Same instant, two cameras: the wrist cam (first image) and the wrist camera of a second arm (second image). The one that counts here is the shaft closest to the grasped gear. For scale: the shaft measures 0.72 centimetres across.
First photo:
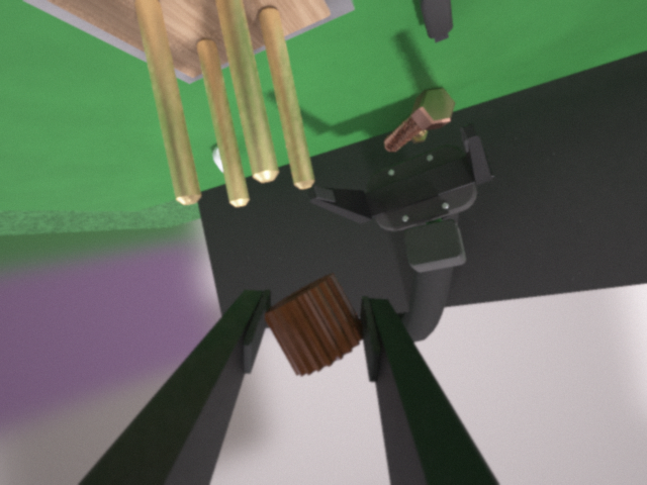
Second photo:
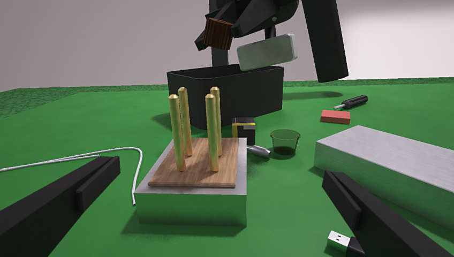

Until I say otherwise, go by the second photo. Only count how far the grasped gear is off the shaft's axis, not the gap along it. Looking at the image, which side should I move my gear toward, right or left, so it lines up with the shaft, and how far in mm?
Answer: Left, 3 mm
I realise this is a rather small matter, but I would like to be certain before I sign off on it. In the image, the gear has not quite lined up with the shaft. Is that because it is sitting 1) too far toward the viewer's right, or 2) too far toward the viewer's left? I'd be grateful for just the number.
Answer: 1
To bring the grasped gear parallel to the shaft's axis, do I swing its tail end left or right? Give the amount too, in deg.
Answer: Left, 16°
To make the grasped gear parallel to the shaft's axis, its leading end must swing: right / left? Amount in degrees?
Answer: Right, 16°
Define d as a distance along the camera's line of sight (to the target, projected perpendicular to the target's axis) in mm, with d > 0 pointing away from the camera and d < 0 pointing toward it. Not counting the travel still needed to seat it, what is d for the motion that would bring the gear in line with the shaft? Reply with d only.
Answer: -1
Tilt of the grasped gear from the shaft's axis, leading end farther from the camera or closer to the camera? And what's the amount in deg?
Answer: Farther, 8°
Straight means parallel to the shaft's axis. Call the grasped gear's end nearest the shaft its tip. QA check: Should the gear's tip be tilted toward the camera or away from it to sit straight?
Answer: The tip should be tilted 8° toward the camera.
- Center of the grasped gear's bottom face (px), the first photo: [298, 293]
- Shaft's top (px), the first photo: [267, 180]
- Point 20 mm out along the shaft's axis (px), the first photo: [282, 251]
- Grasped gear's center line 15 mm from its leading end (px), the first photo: [325, 341]
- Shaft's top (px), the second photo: [214, 87]
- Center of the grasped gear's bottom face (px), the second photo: [216, 45]
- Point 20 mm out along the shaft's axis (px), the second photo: [213, 61]
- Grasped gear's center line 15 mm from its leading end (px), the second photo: [220, 25]
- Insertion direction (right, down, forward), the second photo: [0.03, 0.94, 0.35]
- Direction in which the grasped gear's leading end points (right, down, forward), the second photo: [-0.24, 0.86, 0.45]
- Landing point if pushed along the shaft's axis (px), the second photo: [218, 86]
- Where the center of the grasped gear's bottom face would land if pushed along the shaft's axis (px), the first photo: [273, 177]
